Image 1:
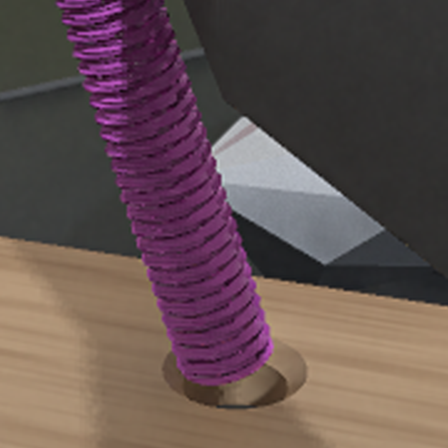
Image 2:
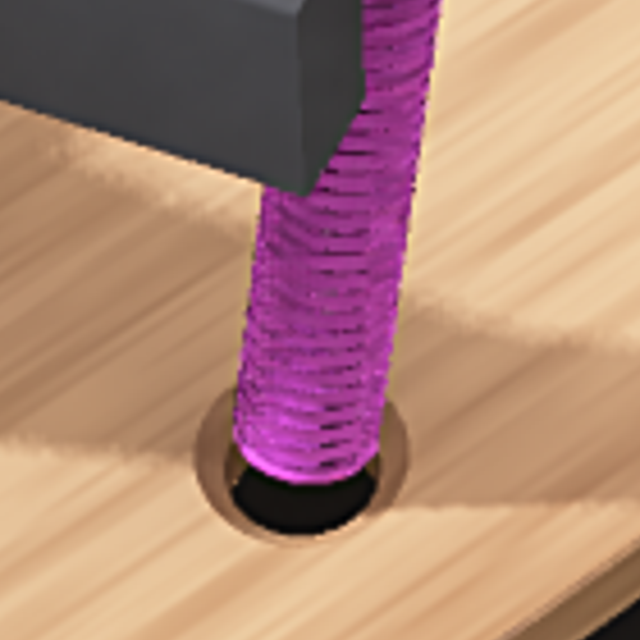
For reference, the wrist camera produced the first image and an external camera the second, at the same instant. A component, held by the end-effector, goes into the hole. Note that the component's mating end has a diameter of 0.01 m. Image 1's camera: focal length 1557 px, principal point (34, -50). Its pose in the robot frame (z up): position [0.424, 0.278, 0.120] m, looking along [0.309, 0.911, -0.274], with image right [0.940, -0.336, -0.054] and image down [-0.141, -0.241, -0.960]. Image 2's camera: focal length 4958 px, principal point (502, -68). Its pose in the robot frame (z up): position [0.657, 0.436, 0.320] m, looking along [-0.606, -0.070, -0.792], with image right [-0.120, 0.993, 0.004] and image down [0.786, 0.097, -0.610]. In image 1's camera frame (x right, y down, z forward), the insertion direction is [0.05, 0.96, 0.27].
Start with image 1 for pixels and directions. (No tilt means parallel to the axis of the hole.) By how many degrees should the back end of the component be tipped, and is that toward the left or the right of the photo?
15°, toward the right.
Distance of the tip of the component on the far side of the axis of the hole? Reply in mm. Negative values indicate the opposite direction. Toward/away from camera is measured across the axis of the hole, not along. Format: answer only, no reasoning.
-0.2
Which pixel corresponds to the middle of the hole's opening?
(234, 368)
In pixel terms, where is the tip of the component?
(227, 358)
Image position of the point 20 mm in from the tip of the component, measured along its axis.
(169, 182)
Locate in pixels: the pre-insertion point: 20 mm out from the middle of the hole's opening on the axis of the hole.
(230, 185)
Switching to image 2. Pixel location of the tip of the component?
(305, 434)
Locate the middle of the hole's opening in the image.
(301, 453)
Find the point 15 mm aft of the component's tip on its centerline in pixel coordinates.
(327, 270)
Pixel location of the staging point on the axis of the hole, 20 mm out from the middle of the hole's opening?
(293, 288)
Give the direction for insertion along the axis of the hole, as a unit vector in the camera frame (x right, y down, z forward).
[0.00, 0.61, 0.79]
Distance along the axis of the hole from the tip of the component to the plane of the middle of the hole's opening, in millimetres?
1.3 mm
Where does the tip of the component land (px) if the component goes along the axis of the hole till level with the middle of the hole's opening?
(305, 445)
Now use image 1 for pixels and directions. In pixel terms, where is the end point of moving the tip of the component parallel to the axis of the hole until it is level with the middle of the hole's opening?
(227, 369)
